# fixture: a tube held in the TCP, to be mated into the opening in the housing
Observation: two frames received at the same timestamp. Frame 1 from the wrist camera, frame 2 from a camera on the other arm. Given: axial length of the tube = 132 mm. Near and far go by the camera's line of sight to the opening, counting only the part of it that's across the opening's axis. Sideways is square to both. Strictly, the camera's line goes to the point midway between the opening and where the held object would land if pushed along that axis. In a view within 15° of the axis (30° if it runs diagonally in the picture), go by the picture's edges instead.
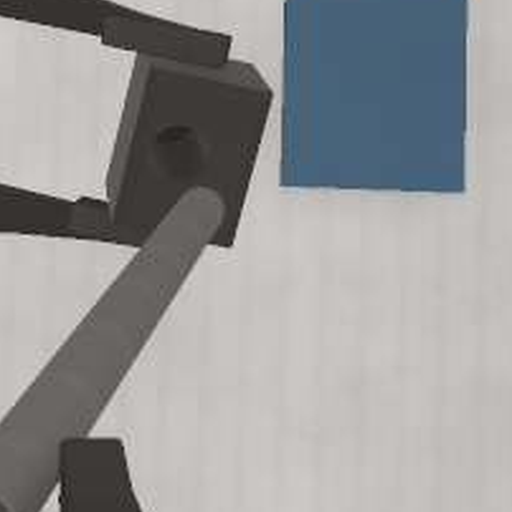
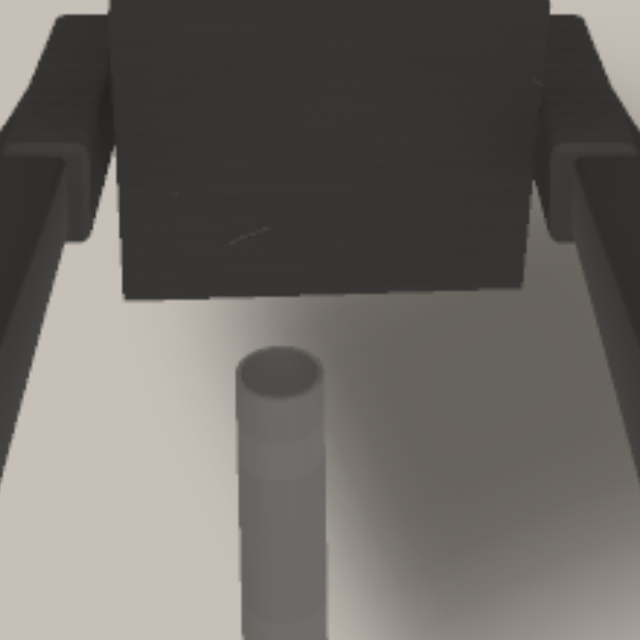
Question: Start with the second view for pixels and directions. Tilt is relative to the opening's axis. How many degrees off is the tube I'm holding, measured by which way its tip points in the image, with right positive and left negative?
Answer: -2°

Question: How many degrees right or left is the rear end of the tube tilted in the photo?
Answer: 2° right.

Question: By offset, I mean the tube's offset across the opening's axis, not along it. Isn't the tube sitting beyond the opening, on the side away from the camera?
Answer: Yes

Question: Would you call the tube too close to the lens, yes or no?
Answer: No

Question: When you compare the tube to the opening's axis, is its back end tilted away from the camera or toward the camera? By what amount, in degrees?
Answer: 16° toward

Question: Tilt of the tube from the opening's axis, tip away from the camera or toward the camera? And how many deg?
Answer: 16° away
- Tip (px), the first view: (201, 209)
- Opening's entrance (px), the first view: (179, 154)
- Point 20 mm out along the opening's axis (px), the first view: (189, 183)
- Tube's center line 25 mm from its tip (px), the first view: (177, 243)
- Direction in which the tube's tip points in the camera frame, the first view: [0.26, -0.17, 0.95]
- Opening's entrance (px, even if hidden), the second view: (329, 230)
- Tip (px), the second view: (279, 372)
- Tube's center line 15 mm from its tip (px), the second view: (282, 512)
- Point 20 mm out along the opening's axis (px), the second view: (325, 389)
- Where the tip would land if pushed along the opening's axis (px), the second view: (280, 205)
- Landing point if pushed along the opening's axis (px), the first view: (189, 177)
